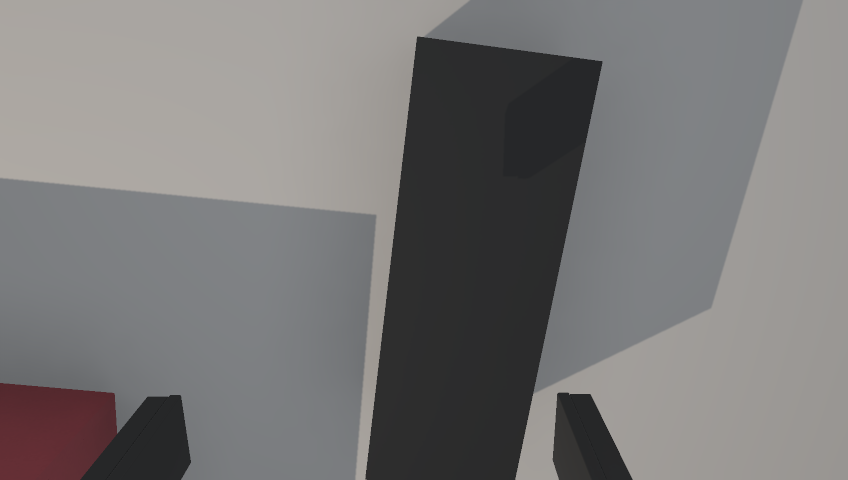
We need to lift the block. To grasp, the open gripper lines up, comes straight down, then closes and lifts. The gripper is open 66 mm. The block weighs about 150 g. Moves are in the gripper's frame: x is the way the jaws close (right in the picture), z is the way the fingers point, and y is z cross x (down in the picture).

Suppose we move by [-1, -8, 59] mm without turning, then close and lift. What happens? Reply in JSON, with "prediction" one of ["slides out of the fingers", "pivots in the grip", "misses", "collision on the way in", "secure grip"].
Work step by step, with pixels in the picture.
Open fingertips: [263, 273] and [506, 271]
Their height above the table: 17 mm
Way in: a finger hits the block at [526, 275].
Answer: {"prediction": "collision on the way in"}

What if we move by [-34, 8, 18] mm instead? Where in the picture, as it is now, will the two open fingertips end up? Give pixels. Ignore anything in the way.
[65, 410] and [375, 408]

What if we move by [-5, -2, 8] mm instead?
[177, 391] and [521, 389]

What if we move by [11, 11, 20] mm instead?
[279, 414] and [581, 413]

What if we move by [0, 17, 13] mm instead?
[220, 461] and [536, 459]

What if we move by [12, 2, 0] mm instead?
[254, 435] and [620, 433]
